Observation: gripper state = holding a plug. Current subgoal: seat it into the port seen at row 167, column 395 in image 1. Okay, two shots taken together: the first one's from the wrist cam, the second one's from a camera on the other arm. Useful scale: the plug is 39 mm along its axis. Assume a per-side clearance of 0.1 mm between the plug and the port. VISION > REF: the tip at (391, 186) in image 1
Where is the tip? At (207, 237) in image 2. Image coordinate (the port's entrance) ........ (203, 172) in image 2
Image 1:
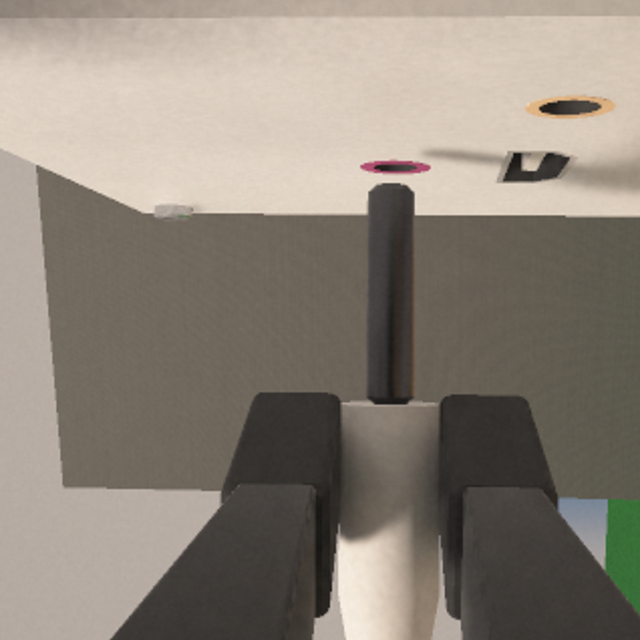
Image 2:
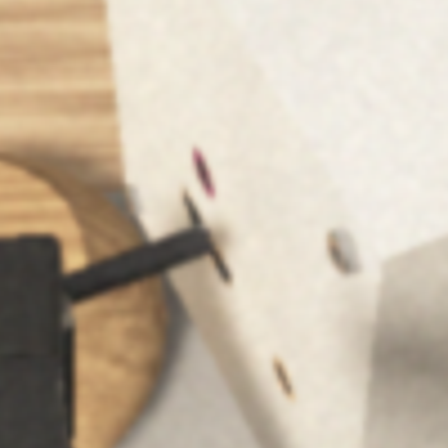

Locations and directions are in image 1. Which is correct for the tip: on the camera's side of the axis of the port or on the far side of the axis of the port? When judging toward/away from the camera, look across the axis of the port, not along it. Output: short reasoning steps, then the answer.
Image 1: tip at (391, 186), port at (395, 167)
Image 2: tip at (207, 237), port at (203, 172)
Let g be the gap along the axis, d the offset away from image 1's camera, and s the offset to the right in image 1
s ≈ -0.3 mm
In image 1 it looks 1.6 mm out along the axis: 0.98 g + 0.19 d = 1.6
In image 2 it looks 7.2 mm across the axis (down is positive): -0.83 d + 0.56 s = 7.2
Solving: g = 3.4 mm, d = -8.9 mm
=> camera's side
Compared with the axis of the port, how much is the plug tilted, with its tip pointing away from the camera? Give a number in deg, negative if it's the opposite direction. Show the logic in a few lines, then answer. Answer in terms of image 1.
If it were straight, the plug would be seen about 80° from end-on
It's seen about 80° from end-on
Its back end leans 80 - 80 = 0°
=> 0
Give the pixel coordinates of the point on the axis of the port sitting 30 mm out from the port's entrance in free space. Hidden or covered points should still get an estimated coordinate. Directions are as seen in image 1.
(391, 496)
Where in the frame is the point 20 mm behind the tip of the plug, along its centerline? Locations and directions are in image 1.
(390, 429)
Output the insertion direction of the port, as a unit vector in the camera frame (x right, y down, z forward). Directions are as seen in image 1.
[0.01, -0.98, 0.18]
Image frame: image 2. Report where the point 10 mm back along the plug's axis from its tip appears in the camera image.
(127, 267)
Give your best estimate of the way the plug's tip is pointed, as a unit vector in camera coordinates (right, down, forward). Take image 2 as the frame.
[0.90, -0.33, 0.27]
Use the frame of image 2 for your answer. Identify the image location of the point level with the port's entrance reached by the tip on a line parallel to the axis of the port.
(234, 227)
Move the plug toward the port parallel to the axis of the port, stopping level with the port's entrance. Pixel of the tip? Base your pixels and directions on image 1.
(392, 147)
